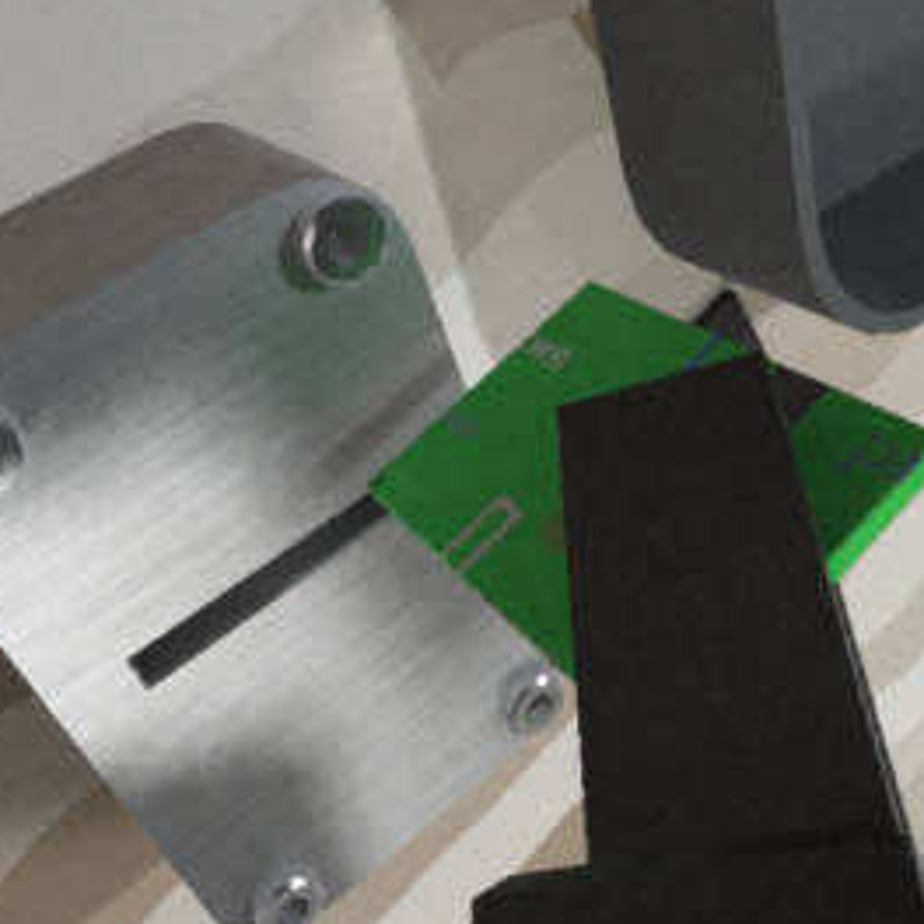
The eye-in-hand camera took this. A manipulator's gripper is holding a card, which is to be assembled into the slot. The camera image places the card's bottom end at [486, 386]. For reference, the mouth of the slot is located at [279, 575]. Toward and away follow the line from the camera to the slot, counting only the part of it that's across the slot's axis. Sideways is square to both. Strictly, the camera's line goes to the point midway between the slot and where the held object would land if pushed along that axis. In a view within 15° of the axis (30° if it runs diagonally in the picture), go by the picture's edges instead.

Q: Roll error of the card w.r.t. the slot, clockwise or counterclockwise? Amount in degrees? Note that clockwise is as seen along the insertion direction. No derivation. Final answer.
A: Counterclockwise, 10°

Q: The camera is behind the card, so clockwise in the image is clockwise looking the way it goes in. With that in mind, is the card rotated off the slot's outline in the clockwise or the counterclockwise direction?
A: It's rotated off in the counterclockwise direction.

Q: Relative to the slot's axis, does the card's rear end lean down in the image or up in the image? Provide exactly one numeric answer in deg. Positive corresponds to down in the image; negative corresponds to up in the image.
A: 0
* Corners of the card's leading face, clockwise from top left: [363, 483], [588, 279], [598, 298], [377, 500]
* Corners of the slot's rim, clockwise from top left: [131, 660], [400, 474], [411, 500], [149, 685]
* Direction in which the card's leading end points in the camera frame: [-0.52, -0.28, 0.81]
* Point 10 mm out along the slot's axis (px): [335, 645]
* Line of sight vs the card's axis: 41°
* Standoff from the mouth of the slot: 0.60 cm
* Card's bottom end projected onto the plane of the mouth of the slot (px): [445, 359]
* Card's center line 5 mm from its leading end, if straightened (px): [523, 411]
